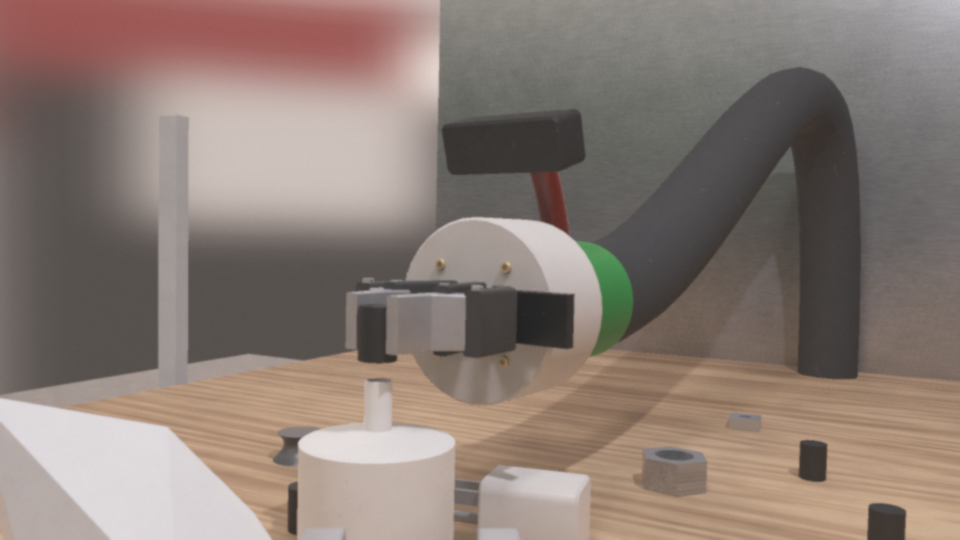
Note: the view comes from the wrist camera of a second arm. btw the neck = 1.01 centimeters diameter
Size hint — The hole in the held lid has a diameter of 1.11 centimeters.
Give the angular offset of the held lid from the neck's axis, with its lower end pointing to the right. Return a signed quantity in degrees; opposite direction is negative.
-1
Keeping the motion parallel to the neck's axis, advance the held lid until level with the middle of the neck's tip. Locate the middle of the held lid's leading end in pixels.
[377, 380]
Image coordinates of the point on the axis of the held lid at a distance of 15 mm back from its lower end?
[378, 319]
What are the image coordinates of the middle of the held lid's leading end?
[377, 360]
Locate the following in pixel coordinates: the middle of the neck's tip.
[378, 380]
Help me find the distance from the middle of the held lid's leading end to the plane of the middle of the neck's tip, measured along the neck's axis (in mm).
7.3
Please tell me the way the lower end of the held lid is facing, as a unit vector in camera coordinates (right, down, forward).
[-0.03, 1.00, 0.04]
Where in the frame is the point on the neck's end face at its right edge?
[392, 380]
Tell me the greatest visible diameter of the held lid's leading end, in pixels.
40
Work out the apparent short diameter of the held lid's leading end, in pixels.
6
